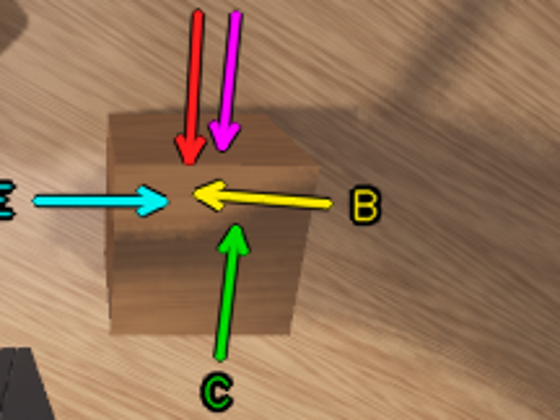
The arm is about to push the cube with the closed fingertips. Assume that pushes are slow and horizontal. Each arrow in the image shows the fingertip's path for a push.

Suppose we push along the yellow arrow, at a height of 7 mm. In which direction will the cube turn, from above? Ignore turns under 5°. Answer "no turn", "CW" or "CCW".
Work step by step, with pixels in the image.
The push goes from [328, 204] to [199, 193].
In the image, it goes mostly left.
The center of mass is at [192, 217]. Projected to the push's height, it's at [183, 194].
The push's line passes through the center of mass.
Pushing left, through the center of mass, slides it with almost no turn.
Answer: no turn
